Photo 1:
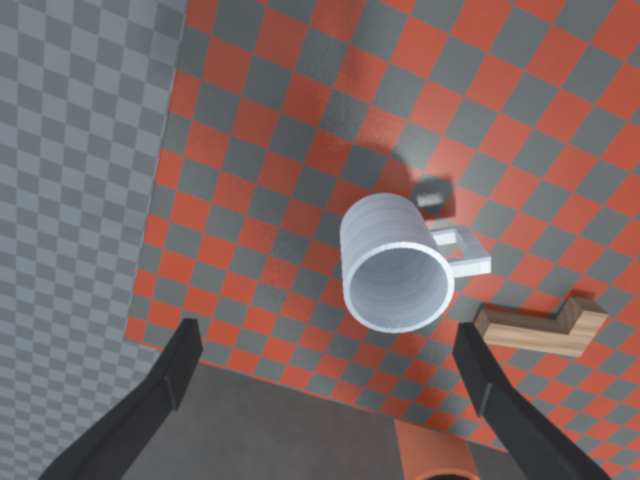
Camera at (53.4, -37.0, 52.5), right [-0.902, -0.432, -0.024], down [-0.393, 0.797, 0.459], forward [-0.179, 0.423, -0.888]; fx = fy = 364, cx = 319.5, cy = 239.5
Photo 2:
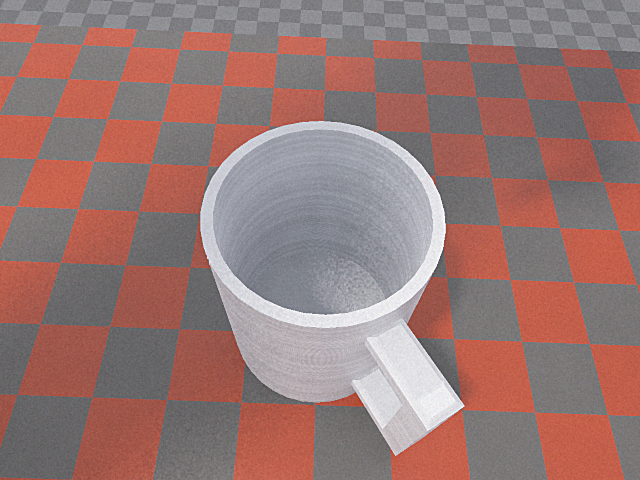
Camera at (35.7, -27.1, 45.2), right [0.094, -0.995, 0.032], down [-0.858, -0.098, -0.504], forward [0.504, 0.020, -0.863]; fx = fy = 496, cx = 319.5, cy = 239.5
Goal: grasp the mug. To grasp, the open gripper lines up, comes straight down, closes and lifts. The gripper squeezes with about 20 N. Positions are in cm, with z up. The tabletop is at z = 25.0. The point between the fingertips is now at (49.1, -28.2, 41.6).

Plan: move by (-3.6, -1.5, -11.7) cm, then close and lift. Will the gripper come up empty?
Yes.
